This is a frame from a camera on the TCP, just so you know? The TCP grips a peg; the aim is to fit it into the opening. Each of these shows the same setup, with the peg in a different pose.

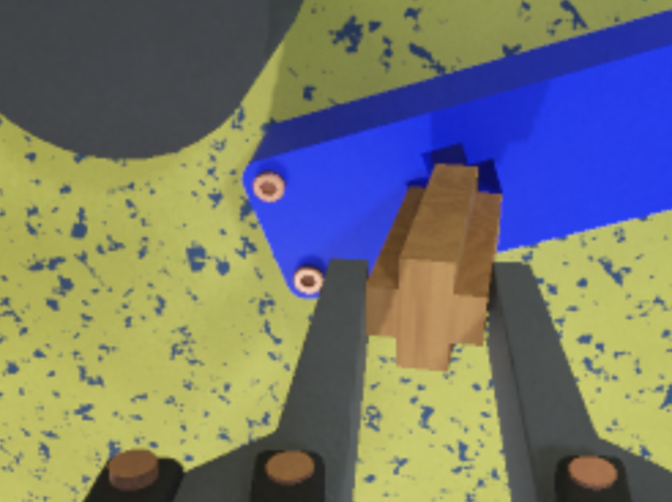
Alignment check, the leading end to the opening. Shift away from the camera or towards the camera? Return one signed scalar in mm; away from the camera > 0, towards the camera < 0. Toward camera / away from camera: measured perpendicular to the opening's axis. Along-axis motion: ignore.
0
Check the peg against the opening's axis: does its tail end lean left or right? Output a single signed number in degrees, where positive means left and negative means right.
5
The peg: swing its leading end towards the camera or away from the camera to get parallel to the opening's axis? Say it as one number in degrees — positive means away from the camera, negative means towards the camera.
-5
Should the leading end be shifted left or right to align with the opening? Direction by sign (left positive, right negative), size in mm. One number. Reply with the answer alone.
0
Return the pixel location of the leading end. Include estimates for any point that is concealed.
(454, 209)
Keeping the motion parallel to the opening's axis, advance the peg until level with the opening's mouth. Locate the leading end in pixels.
(454, 188)
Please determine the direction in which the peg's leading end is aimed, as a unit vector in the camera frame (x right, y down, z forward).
[0.12, -0.40, 0.91]

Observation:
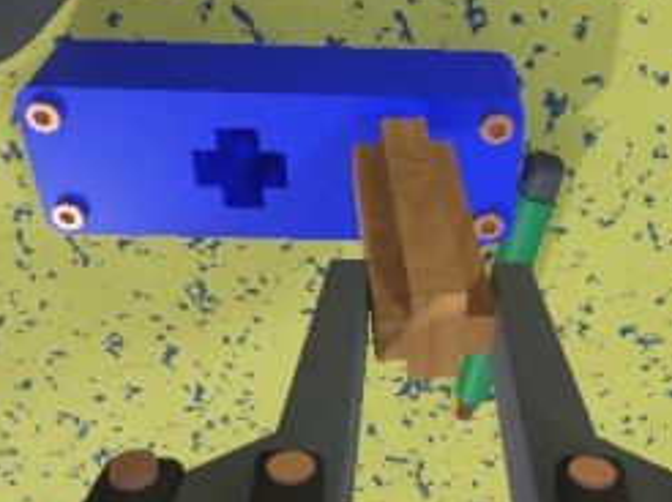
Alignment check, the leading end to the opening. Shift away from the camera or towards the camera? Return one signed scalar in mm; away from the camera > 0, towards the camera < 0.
15
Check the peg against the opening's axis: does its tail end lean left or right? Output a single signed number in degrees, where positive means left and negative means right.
-8
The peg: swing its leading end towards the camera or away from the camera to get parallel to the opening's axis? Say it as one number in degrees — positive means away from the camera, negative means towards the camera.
4
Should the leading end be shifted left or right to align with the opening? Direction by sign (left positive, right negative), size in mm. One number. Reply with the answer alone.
30
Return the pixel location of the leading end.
(401, 159)
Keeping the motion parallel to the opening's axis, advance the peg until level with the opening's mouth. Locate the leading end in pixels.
(402, 134)
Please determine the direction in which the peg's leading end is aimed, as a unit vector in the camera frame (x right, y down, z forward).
[-0.14, -0.67, 0.73]

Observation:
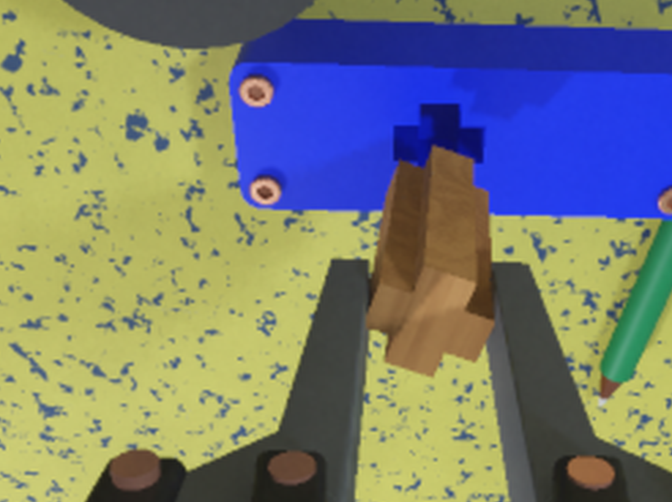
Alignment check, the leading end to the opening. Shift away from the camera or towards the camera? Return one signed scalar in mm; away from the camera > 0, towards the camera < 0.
-2
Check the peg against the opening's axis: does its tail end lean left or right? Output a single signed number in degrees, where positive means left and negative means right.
2
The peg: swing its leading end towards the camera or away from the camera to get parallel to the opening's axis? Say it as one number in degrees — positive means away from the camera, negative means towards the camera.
-8
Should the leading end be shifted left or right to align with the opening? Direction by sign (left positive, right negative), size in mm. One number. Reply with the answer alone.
-1
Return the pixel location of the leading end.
(436, 193)
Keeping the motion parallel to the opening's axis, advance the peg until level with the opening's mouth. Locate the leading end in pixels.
(435, 154)
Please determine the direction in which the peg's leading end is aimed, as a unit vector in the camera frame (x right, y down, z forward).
[0.03, -0.49, 0.87]

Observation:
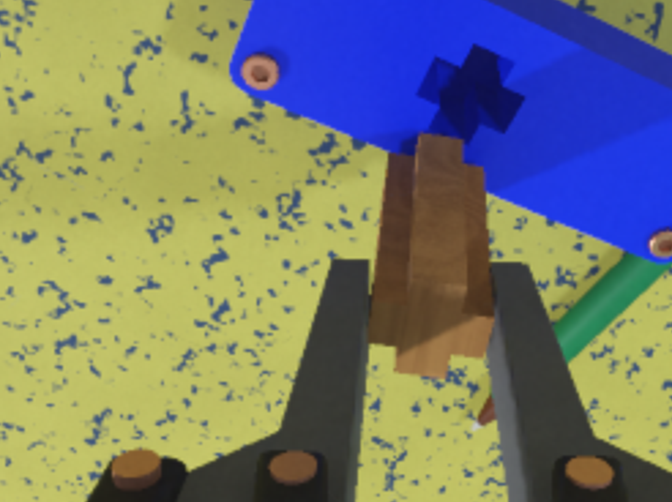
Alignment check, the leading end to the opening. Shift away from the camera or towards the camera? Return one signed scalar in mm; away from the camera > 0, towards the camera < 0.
-15
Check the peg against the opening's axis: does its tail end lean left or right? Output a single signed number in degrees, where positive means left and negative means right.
2
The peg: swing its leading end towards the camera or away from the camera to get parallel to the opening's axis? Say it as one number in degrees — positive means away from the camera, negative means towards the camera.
-1
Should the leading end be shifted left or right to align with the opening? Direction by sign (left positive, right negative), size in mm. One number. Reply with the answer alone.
-8
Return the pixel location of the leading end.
(432, 178)
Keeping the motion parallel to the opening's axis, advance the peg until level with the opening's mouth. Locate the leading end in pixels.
(432, 171)
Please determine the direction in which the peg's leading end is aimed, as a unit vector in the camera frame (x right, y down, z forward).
[0.02, -0.58, 0.82]

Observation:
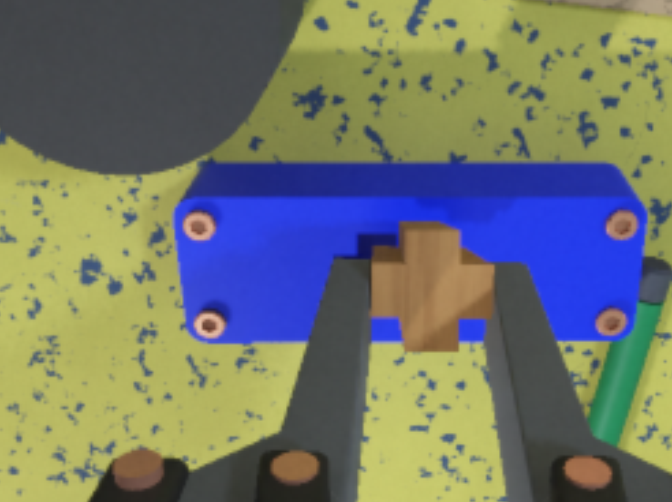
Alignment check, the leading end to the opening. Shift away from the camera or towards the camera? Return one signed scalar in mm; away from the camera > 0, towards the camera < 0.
6
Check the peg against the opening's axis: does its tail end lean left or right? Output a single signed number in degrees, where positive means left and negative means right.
-1
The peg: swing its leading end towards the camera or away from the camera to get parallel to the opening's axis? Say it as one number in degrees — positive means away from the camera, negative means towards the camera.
-21
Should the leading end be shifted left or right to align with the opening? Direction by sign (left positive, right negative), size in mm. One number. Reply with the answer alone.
8
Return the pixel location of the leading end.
(418, 266)
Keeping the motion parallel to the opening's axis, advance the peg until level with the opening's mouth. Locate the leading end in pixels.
(418, 247)
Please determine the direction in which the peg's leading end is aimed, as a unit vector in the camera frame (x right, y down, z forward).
[-0.05, -0.08, 1.00]

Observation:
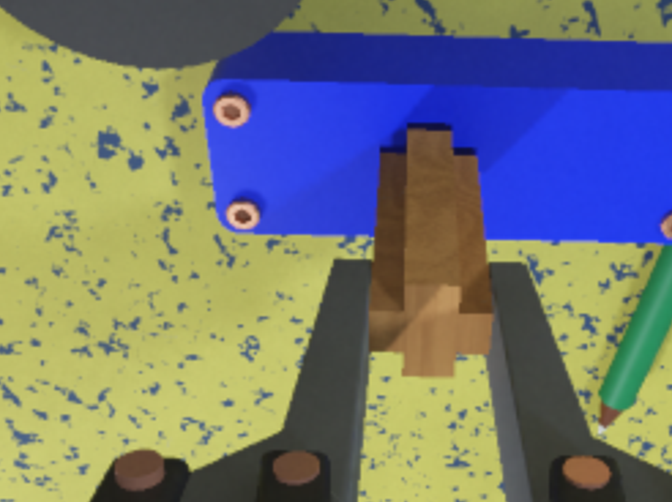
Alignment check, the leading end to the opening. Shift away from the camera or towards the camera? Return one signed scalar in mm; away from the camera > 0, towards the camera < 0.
0
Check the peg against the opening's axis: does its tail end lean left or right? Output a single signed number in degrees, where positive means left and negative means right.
0
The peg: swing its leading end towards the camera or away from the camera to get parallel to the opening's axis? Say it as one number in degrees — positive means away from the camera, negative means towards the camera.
0
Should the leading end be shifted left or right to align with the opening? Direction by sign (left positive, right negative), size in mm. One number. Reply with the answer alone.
0
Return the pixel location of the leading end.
(427, 172)
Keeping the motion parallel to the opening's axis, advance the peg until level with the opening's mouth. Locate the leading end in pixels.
(427, 166)
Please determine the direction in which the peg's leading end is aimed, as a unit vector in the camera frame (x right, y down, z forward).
[-0.01, -0.60, 0.80]

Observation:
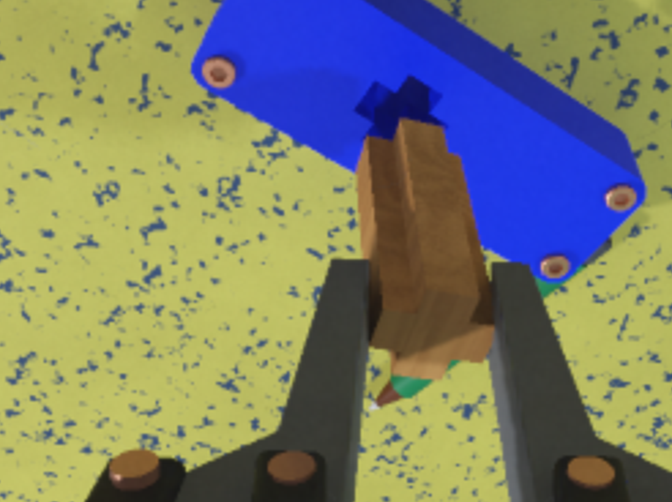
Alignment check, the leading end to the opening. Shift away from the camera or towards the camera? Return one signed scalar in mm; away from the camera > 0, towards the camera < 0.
2
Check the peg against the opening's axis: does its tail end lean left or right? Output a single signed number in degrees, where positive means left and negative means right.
-6
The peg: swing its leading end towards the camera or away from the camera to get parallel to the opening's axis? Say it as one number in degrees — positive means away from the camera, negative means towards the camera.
4
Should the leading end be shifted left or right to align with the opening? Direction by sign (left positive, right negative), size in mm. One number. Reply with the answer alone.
1
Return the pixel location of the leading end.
(407, 162)
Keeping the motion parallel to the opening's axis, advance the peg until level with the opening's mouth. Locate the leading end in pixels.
(408, 109)
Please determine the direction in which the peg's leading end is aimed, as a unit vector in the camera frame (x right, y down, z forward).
[-0.10, -0.65, 0.75]

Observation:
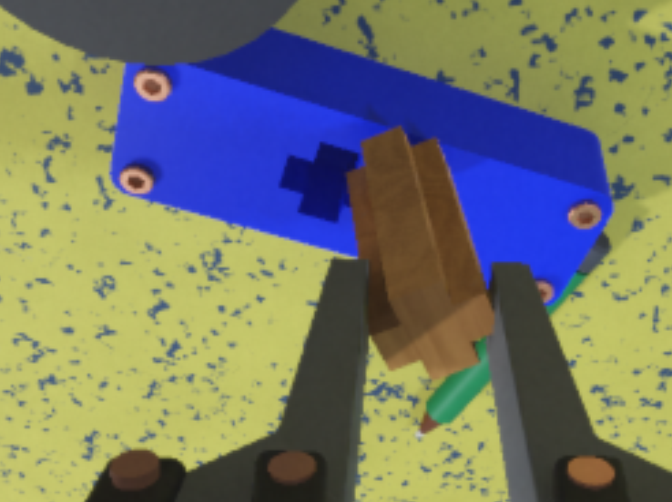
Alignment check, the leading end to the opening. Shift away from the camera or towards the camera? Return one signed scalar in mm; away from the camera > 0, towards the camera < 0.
9
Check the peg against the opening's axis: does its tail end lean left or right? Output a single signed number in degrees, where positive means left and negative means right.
-9
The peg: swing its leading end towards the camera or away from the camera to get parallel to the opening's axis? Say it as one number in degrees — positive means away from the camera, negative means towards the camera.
-6
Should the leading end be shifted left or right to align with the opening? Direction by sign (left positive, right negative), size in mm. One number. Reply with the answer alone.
13
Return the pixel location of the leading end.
(398, 171)
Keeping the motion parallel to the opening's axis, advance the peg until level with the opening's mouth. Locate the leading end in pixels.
(399, 155)
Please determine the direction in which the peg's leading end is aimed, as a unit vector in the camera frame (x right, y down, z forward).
[-0.15, -0.61, 0.78]
